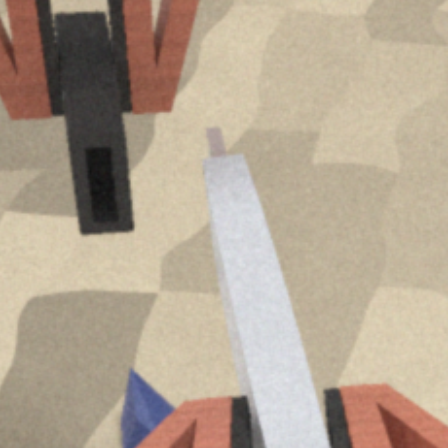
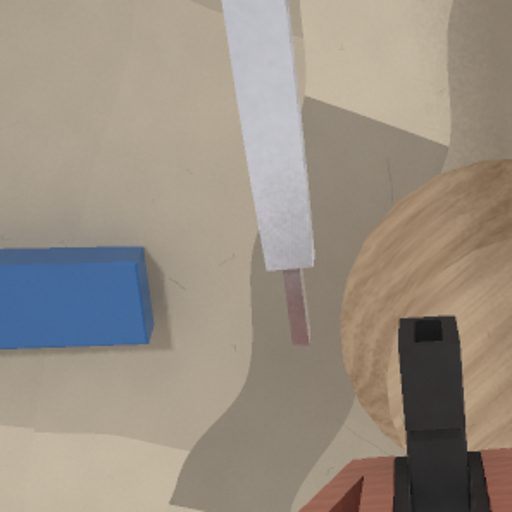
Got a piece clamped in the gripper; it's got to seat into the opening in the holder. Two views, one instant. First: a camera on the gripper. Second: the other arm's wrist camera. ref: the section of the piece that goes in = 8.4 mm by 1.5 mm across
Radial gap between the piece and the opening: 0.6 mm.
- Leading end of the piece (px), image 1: [216, 157]
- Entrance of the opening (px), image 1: [102, 185]
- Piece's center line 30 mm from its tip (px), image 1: [270, 375]
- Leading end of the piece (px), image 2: [302, 339]
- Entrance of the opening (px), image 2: [428, 330]
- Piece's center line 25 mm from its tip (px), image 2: [264, 51]
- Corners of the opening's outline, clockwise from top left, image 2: [414, 320], [440, 319], [443, 340], [414, 342]
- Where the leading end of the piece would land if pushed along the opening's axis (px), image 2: [302, 344]
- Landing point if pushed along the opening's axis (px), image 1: [215, 155]
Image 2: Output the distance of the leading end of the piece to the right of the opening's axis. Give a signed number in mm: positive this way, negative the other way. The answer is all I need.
-11.8
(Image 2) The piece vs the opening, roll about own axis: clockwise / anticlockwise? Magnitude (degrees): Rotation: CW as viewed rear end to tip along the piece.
Anticlockwise, 4°
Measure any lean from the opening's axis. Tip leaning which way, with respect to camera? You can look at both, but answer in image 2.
Toward the camera.
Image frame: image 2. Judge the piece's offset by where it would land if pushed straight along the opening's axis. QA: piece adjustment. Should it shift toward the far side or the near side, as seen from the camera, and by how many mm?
Far side, 2.3 mm
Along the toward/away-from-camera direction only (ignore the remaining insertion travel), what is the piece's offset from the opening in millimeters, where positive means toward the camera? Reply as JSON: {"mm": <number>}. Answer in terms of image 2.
{"mm": 2.3}
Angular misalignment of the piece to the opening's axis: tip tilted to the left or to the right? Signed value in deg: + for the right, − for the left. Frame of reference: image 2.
1
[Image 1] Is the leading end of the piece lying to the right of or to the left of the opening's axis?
Right
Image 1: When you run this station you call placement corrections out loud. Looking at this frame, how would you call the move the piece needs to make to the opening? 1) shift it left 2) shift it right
1
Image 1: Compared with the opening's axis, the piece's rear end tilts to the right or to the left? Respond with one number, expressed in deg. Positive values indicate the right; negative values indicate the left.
1
